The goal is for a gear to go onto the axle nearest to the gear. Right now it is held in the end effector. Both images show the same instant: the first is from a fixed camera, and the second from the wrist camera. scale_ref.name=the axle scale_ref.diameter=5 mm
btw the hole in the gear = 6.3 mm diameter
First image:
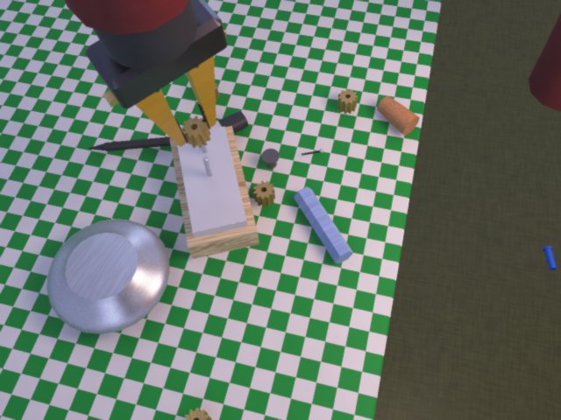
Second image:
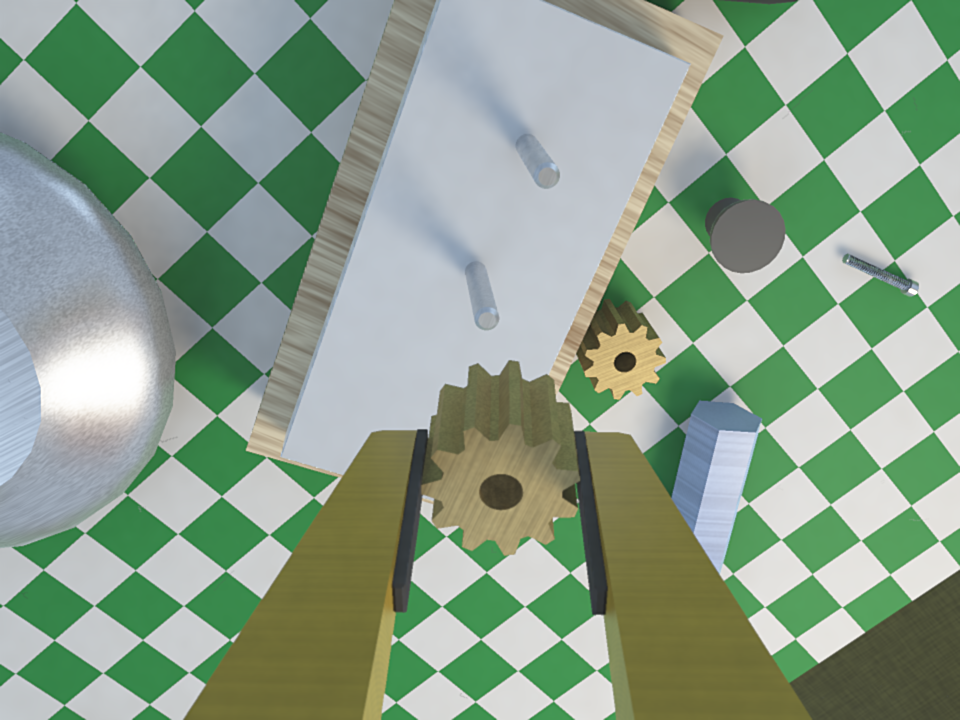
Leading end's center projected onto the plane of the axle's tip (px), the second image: x=482, y=331
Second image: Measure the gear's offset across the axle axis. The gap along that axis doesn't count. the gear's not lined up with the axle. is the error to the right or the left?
to the left
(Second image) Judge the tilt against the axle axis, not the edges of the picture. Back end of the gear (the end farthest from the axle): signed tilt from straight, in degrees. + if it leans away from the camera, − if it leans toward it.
2°
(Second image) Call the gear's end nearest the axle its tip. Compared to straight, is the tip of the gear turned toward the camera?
Yes
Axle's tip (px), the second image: x=487, y=320
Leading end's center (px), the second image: x=501, y=422
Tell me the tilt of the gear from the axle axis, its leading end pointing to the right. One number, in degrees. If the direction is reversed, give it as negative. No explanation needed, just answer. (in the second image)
+6
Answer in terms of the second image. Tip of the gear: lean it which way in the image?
Left
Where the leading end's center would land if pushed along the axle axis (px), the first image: x=205, y=160
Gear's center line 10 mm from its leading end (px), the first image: x=196, y=132
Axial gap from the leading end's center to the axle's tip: 38.4 mm
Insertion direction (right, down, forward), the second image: [-0.08, -0.41, 0.91]
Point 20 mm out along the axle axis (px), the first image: x=201, y=146
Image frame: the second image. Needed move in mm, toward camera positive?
2.1 mm
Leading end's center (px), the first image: x=199, y=137
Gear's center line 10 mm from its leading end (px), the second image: x=501, y=456
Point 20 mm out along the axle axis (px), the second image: x=496, y=361
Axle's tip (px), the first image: x=205, y=158
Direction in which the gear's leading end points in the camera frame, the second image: [0.02, -0.46, 0.89]
